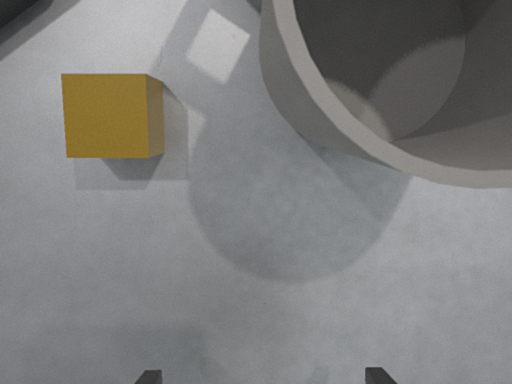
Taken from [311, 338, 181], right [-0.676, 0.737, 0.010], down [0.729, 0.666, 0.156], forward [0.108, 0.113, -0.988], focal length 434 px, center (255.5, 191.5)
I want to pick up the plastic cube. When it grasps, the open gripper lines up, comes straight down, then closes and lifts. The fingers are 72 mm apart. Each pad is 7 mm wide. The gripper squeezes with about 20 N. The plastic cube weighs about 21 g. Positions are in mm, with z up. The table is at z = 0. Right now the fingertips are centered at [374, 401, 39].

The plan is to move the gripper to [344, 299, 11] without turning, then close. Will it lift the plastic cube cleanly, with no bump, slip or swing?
Yes

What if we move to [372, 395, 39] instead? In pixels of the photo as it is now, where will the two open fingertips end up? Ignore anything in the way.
[153, 363] and [357, 360]

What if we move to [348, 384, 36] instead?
[176, 293] and [380, 290]

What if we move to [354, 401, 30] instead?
[202, 325] and [395, 323]
